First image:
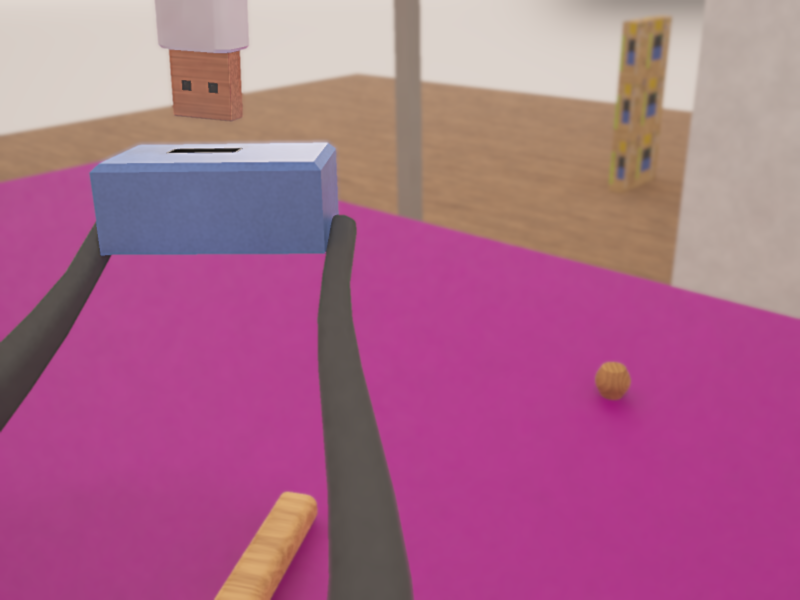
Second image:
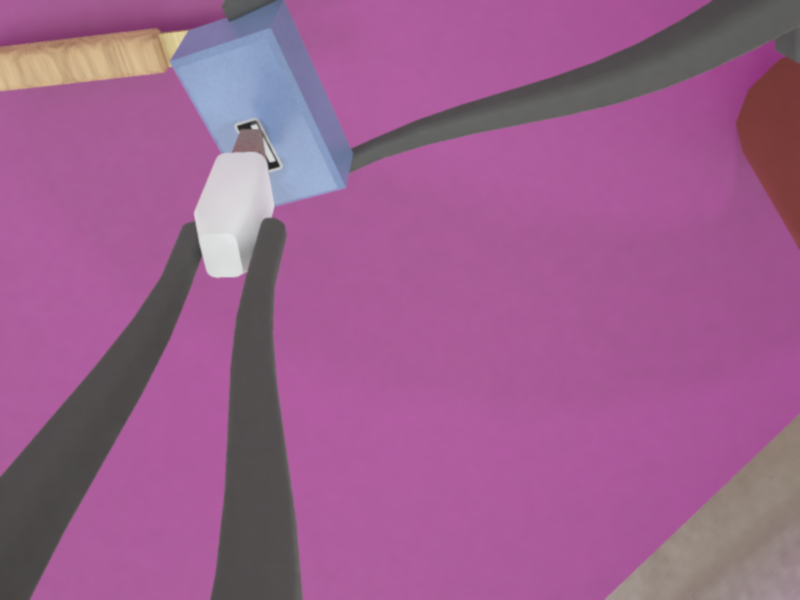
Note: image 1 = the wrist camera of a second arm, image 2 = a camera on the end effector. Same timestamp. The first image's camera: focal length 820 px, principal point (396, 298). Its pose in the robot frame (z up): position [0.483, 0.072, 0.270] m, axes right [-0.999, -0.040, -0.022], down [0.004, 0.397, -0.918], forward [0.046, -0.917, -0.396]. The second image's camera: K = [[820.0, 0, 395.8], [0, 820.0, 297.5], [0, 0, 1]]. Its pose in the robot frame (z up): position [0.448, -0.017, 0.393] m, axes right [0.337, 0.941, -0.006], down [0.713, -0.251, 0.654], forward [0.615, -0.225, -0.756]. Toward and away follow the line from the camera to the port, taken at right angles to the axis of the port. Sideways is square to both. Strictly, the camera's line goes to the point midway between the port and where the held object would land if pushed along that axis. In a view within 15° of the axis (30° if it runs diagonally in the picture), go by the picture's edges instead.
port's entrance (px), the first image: (204, 150)
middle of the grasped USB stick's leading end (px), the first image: (208, 116)
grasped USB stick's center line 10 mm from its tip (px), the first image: (205, 59)
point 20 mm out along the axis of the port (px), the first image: (194, 37)
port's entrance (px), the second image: (258, 146)
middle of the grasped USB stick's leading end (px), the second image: (255, 154)
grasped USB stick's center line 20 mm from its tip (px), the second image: (238, 204)
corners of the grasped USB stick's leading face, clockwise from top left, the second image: (239, 129), (261, 128), (270, 179), (249, 179)
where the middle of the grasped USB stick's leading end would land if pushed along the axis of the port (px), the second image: (261, 139)
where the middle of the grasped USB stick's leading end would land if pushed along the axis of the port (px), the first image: (211, 151)
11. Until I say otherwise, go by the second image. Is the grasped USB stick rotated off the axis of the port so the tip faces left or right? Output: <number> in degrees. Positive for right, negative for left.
-1
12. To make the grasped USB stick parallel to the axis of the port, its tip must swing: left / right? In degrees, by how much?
1° right
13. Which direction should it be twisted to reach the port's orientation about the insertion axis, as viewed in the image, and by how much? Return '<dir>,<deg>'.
counterclockwise,16
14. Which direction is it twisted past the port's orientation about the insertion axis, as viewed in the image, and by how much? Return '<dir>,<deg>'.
clockwise,16
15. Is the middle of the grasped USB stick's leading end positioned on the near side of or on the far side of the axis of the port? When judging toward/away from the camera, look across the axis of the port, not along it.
near side
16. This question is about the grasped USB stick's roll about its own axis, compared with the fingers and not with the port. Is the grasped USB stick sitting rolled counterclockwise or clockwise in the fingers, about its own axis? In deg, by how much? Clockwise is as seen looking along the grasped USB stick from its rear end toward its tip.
0°
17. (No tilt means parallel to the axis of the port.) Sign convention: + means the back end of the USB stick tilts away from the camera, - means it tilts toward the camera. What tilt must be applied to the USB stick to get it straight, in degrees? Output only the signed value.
+5
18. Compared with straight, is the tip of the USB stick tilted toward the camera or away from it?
The tip is tilted 5° away from the camera.
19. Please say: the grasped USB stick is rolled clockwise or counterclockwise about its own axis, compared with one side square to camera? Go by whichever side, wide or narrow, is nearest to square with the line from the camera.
counterclockwise
